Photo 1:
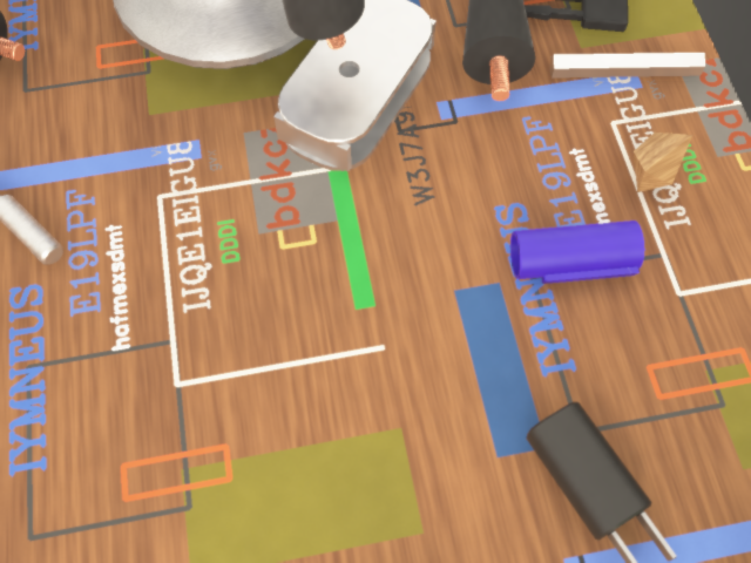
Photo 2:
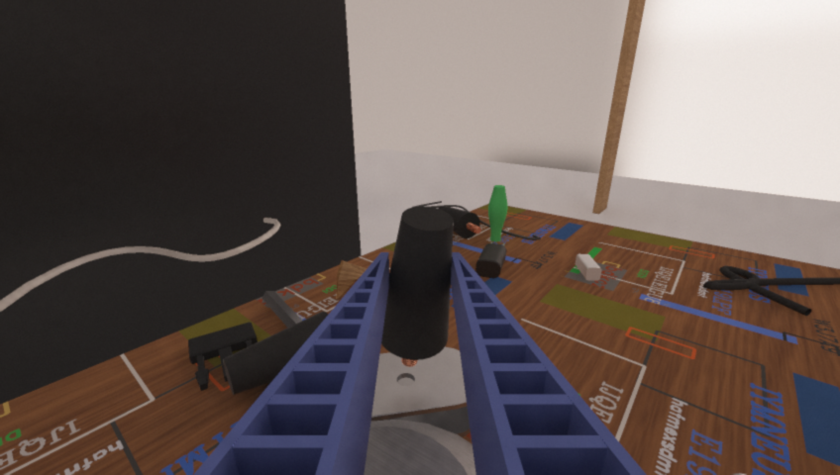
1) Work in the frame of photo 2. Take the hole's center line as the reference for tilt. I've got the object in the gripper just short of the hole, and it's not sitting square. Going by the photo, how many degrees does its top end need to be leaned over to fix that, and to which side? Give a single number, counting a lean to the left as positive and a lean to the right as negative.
6°
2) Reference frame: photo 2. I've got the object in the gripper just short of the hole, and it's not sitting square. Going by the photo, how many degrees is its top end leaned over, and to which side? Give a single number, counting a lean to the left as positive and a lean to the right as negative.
-6°
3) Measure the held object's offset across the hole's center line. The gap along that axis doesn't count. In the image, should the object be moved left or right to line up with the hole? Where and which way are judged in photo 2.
Left
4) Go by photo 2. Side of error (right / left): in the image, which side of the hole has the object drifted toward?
Right
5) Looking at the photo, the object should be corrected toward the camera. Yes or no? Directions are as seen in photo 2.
No
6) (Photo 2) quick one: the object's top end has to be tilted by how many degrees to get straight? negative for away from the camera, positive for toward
-10°
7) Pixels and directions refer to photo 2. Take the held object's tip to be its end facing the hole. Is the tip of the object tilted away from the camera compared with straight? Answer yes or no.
yes
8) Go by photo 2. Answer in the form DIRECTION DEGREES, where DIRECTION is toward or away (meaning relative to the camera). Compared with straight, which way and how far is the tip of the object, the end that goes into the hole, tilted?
away 10
